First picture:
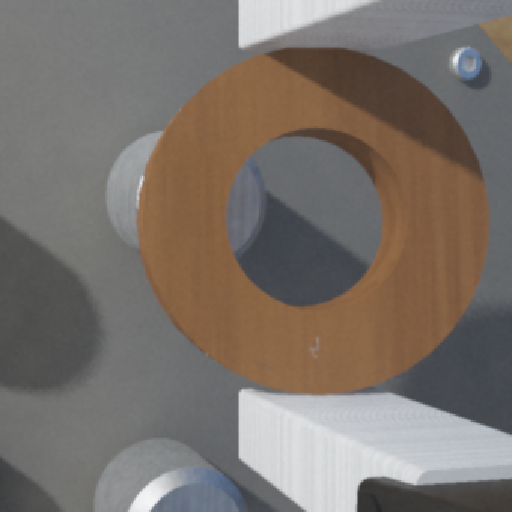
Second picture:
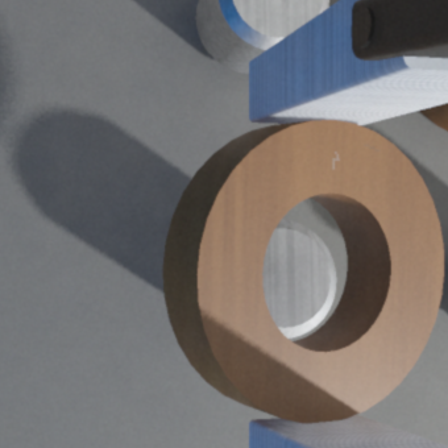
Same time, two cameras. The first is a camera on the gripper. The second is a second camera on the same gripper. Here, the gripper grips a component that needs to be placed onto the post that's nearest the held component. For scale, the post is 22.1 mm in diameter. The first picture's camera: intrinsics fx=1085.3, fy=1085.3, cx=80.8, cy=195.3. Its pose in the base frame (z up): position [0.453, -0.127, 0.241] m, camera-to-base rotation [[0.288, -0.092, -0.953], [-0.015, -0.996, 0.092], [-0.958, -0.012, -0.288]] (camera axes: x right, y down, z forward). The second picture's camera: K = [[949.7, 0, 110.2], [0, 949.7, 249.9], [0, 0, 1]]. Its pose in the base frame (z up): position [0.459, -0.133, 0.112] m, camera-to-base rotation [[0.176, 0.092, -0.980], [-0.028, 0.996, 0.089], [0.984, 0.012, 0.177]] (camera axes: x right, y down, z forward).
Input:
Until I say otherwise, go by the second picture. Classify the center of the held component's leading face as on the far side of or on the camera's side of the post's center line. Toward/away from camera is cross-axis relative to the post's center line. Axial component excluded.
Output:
Camera's side

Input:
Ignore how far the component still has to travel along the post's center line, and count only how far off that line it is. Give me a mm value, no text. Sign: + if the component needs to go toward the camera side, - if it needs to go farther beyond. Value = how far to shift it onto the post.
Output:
-6

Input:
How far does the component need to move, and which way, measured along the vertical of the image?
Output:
2 mm toward the bottom

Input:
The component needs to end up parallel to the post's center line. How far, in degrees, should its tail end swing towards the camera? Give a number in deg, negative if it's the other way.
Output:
14

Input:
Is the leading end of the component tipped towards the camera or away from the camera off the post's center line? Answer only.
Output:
Towards

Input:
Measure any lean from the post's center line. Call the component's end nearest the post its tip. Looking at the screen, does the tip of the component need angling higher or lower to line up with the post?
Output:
Lower

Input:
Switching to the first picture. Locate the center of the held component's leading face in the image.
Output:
(298, 221)

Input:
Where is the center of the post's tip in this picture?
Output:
(207, 204)

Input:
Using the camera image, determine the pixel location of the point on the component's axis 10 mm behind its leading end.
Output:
(315, 218)

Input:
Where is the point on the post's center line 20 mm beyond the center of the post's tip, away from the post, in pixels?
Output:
(264, 219)

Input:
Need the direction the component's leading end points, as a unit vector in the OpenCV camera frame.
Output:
[-0.03, 0.05, 1.00]

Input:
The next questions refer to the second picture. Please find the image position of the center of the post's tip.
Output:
(283, 277)

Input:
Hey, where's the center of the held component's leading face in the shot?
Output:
(287, 267)

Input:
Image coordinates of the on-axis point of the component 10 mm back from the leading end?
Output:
(326, 272)

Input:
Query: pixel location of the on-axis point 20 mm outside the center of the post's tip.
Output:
(328, 270)

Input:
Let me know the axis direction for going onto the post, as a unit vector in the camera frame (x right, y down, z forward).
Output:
[-0.18, 0.09, 0.98]

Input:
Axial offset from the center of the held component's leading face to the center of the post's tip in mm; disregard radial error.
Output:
18 mm

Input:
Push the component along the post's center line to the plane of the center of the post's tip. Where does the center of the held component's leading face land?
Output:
(251, 275)

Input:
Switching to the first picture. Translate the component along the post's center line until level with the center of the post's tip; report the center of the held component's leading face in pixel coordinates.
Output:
(243, 208)

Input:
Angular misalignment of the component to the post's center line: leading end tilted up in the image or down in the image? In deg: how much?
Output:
5° down

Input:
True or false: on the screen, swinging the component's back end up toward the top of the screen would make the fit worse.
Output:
True
